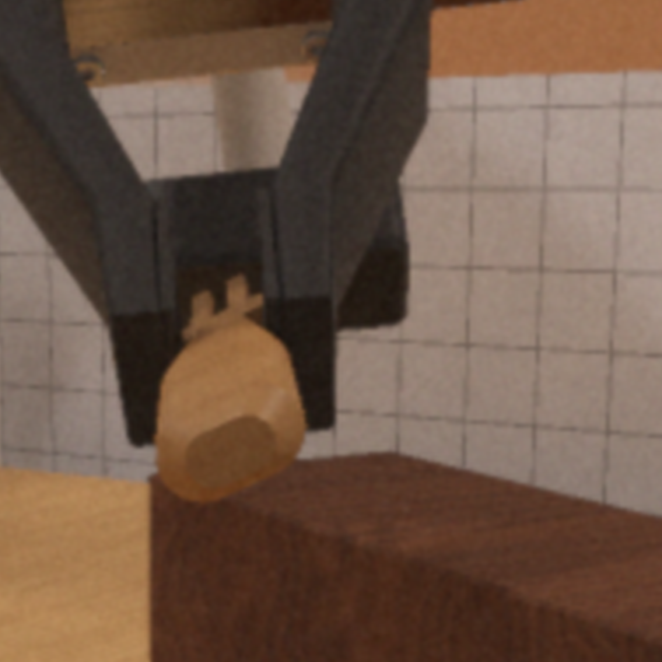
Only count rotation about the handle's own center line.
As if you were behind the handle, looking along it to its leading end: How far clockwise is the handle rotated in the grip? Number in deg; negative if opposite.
20

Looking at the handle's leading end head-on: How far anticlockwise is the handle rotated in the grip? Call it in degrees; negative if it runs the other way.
20

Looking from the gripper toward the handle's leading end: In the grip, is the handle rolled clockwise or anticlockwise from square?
Clockwise

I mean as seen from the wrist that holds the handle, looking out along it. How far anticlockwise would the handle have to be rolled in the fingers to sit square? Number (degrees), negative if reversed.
20
